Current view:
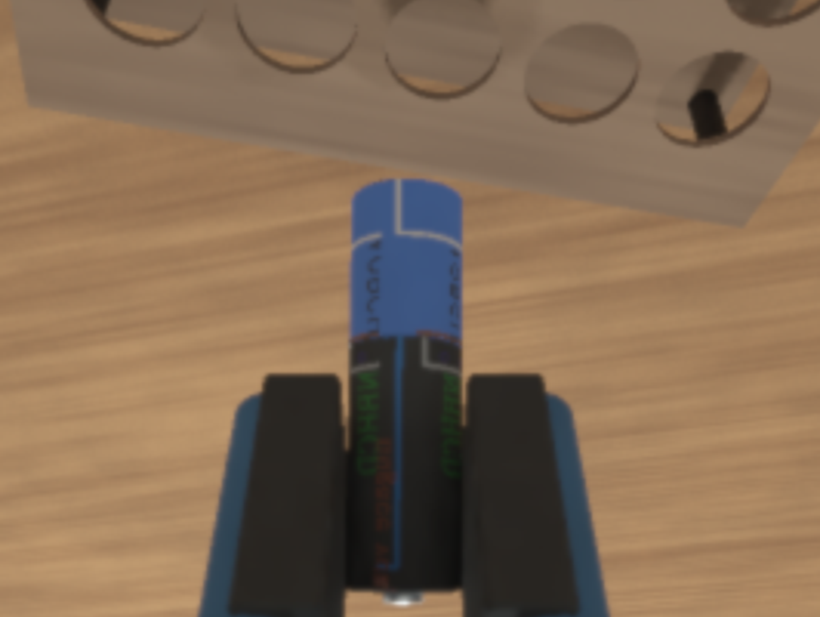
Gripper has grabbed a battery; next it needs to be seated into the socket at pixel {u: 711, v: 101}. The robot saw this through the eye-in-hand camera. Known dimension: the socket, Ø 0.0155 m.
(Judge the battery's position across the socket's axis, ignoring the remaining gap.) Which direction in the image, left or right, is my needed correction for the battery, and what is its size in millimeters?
Right, 41.2 mm

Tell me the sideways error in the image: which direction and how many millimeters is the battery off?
Left, 41.2 mm

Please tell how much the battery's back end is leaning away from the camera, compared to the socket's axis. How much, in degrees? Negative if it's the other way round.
24

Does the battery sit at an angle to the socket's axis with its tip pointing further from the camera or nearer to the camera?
Nearer

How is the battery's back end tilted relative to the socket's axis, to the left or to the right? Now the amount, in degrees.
Left, 7°

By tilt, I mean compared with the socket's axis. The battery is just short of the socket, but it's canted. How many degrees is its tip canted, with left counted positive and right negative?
-7°

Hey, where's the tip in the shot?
(407, 199)

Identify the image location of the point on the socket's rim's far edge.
(710, 146)

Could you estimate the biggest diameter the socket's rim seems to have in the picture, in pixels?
122 px

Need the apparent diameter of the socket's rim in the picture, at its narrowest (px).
87 px

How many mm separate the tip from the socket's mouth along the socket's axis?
18.6 mm

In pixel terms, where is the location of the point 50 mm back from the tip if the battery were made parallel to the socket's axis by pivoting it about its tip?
(406, 550)

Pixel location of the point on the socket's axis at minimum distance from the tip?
(738, 193)

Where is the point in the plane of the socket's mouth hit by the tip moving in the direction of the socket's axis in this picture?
(407, 108)
